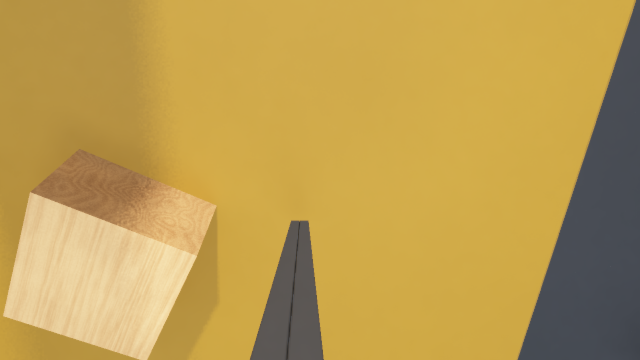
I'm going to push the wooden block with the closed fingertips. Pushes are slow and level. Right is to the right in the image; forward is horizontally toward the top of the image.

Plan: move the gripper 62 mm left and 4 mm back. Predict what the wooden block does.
It slides, and turns counterclockwise by about 15° (seen from above).

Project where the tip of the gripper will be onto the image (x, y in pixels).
(152, 240)

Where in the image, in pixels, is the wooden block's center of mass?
(113, 258)
